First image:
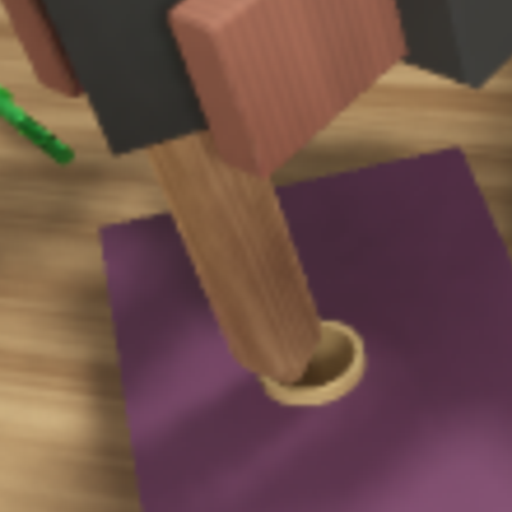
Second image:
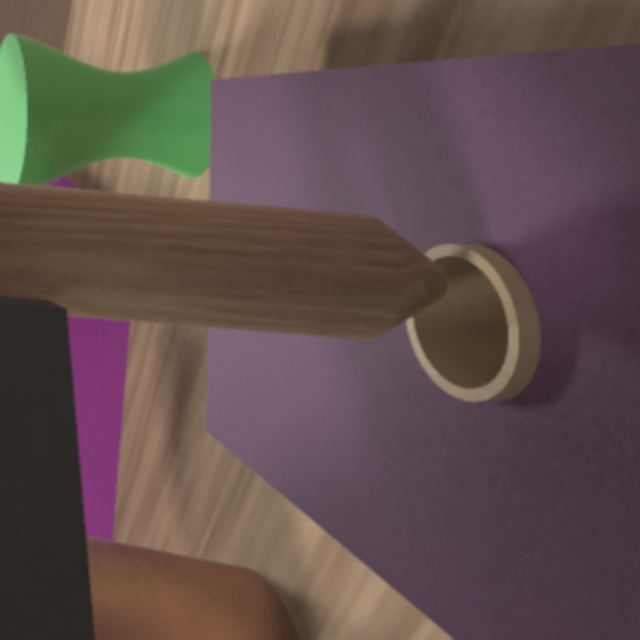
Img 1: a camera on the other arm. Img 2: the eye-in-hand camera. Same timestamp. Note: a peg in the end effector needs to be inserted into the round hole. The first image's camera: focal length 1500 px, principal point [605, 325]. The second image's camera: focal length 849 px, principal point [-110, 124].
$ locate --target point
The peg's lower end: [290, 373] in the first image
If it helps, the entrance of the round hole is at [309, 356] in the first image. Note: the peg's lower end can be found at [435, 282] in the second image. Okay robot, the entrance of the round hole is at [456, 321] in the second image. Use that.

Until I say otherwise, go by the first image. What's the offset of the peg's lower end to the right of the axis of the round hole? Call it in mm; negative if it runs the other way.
-3.4
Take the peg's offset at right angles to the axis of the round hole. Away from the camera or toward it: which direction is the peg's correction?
Away from the camera.
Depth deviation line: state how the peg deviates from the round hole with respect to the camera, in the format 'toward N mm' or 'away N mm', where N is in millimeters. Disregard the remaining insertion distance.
toward 3.0 mm
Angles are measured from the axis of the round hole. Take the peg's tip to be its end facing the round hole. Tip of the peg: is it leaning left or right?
Right.
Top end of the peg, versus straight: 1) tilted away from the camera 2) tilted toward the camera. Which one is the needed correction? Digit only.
1
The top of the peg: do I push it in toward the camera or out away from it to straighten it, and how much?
Out away from the camera, 2 degrees
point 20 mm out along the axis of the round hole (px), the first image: [286, 258]
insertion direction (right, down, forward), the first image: [0.03, 0.72, 0.70]
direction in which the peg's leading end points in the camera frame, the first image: [0.10, 0.67, 0.73]
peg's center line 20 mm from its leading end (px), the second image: [256, 267]
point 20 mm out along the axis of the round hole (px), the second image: [274, 323]
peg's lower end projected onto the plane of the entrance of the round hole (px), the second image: [437, 282]
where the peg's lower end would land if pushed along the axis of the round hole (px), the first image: [290, 375]
